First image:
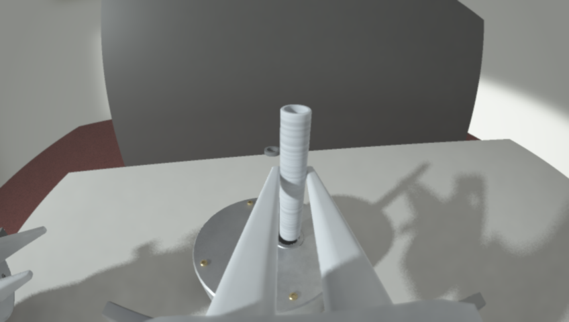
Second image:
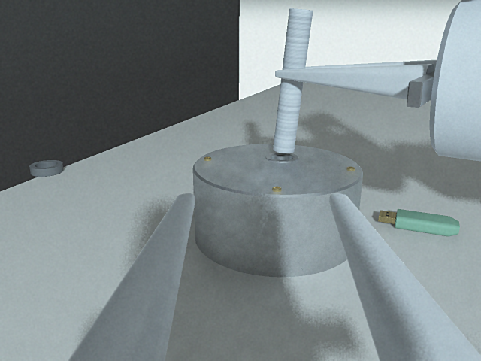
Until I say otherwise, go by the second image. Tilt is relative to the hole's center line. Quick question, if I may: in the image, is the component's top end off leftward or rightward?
It is off 5° rightward.

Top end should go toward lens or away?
away

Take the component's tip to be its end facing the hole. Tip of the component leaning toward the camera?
No
